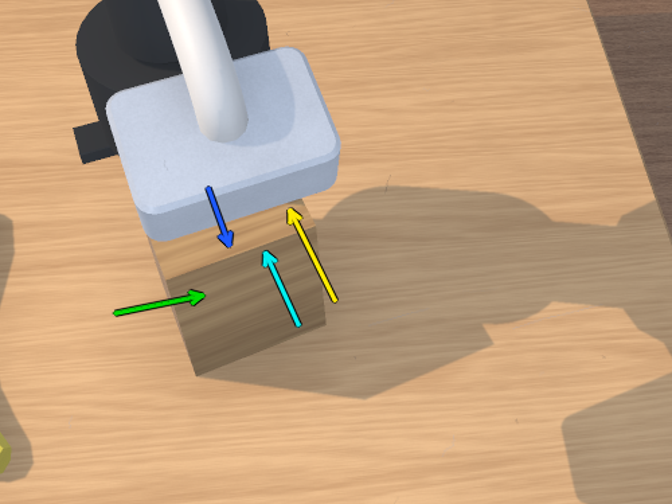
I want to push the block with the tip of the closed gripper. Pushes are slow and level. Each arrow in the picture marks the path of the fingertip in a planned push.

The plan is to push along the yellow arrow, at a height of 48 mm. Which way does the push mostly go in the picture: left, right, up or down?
up

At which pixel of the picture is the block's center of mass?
(232, 257)

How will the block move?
It slides, and turns counterclockwise by about 40° (seen from above).
